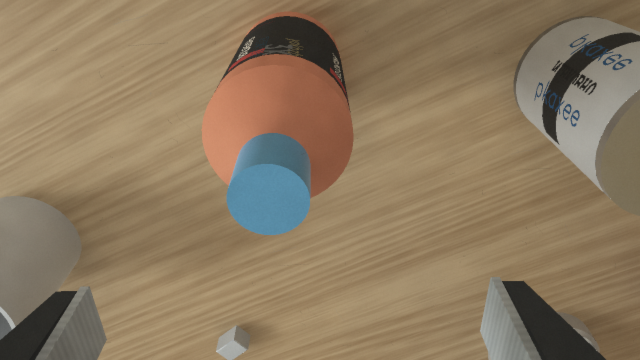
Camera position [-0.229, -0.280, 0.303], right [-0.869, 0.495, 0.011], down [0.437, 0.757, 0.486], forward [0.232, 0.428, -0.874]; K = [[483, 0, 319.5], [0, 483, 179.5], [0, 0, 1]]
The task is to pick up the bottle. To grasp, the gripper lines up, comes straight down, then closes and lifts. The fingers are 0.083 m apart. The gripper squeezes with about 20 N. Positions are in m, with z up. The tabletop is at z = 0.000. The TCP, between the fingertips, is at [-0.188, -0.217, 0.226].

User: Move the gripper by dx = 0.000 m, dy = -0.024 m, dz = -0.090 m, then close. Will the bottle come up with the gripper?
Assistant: No
